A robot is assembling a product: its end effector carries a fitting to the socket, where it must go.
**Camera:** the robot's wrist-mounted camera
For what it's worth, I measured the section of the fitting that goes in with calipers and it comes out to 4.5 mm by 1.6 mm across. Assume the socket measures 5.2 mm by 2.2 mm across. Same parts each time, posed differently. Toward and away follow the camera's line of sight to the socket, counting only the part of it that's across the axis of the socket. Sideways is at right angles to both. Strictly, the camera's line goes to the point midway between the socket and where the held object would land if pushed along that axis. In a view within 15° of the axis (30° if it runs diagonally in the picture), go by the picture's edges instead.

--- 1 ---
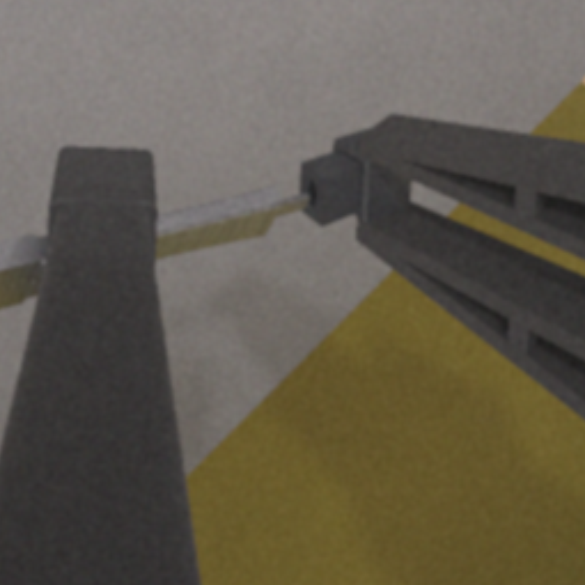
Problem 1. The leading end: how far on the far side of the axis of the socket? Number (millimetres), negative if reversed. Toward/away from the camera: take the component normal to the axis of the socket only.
-0.9

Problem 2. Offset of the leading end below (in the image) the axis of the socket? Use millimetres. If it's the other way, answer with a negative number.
0.8

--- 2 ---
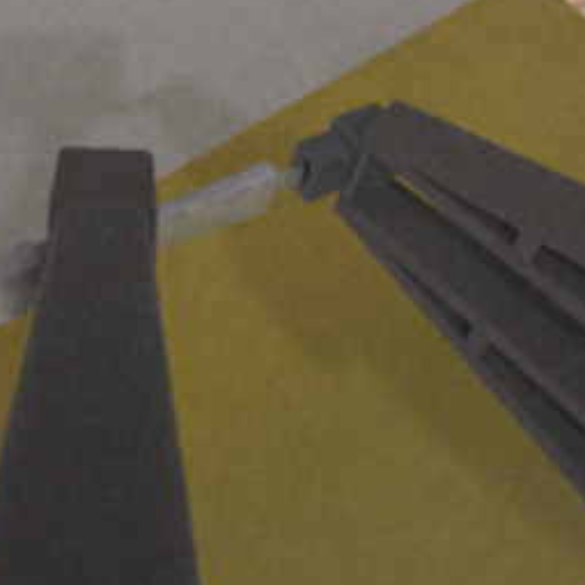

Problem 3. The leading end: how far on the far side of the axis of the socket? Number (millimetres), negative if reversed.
0.2

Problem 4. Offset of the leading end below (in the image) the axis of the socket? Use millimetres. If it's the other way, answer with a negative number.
0.1

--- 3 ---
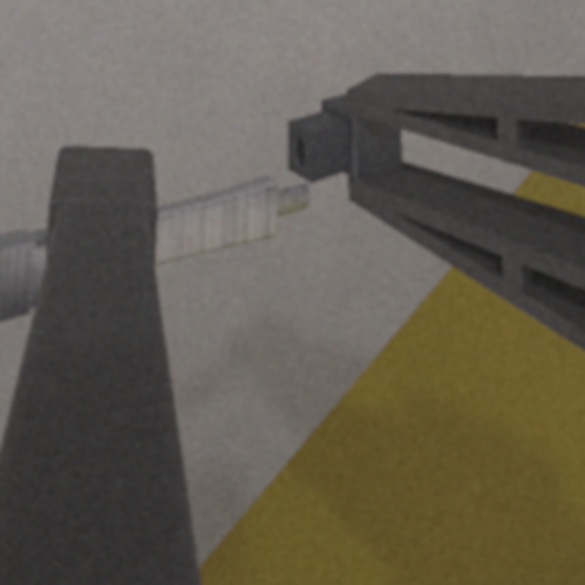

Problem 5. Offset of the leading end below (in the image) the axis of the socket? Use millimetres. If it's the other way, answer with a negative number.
7.1

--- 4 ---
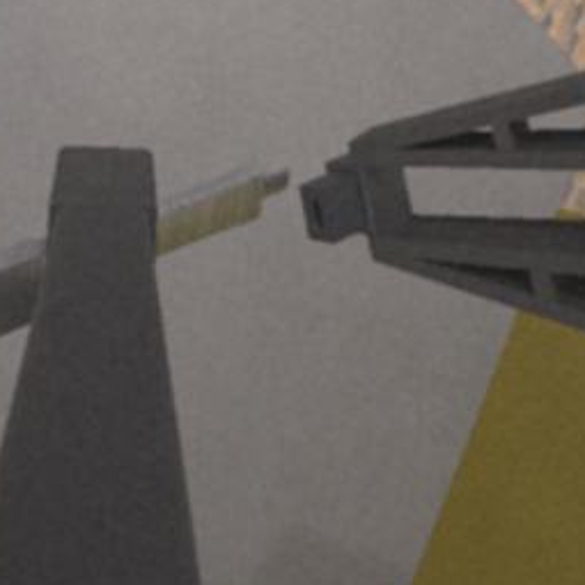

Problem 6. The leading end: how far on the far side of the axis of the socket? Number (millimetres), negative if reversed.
1.3

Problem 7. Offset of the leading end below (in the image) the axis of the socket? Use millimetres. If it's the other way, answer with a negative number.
-7.2

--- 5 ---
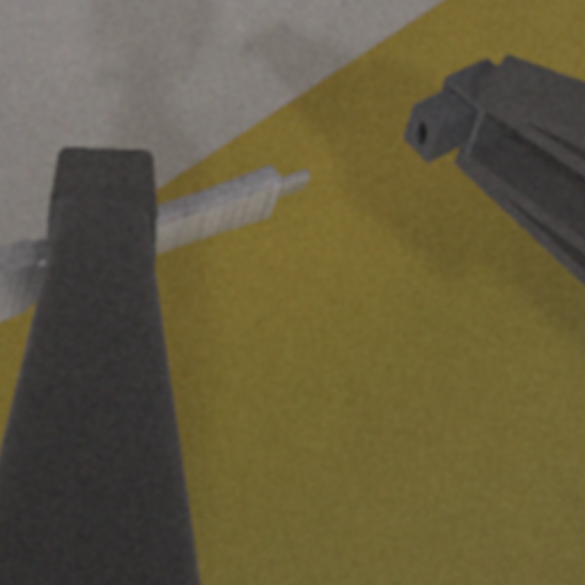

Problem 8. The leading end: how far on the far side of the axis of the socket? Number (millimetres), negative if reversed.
7.3

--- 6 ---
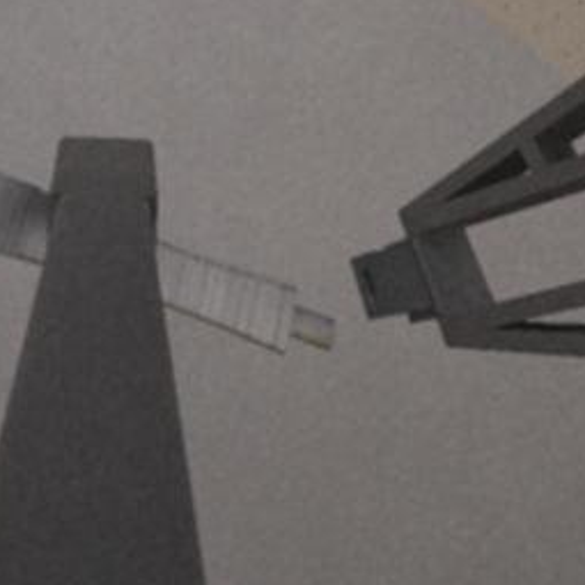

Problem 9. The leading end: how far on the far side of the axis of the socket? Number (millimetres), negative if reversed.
-0.8

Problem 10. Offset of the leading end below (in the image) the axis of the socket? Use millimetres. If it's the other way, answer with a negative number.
5.6

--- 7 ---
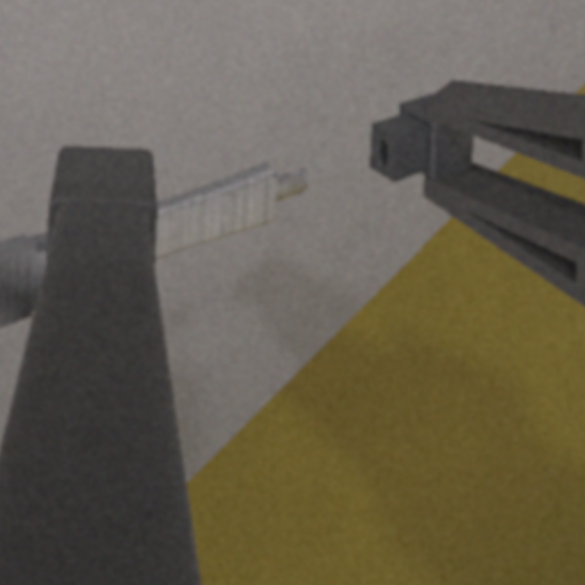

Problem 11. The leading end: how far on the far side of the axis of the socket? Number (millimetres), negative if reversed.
0.0

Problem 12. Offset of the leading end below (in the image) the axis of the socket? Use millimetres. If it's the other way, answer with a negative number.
0.0

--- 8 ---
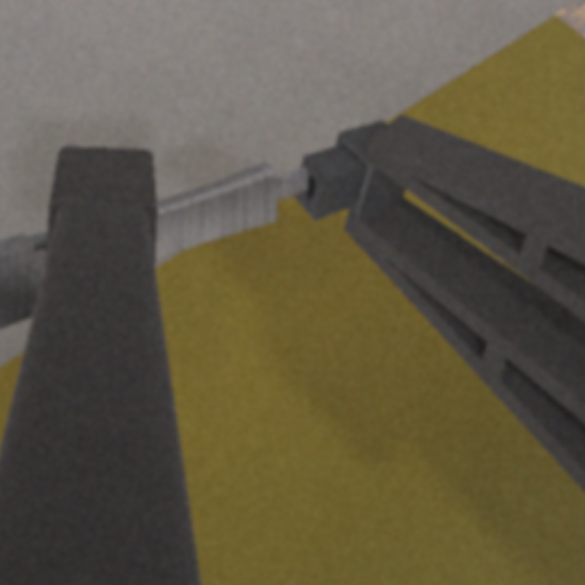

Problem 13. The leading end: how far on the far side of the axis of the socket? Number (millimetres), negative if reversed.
-2.1

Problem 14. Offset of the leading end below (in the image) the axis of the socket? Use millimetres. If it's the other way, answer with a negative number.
-1.5
